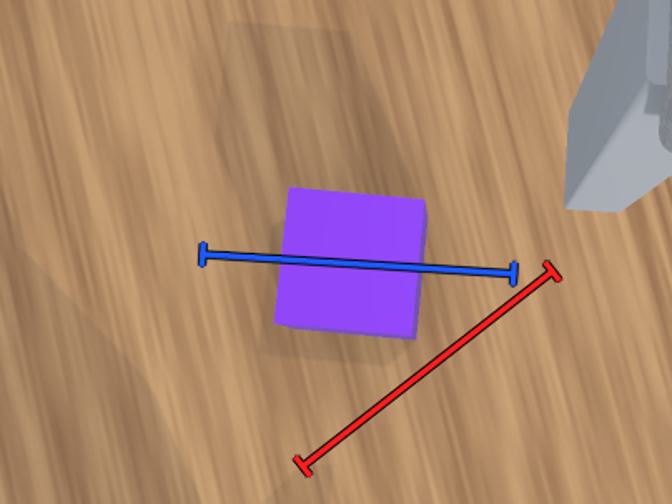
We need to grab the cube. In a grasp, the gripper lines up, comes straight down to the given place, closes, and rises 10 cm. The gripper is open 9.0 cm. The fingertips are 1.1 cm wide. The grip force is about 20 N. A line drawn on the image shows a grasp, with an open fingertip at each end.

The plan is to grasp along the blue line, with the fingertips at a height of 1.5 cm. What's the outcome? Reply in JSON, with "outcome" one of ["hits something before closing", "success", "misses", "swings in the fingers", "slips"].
{"outcome": "success"}
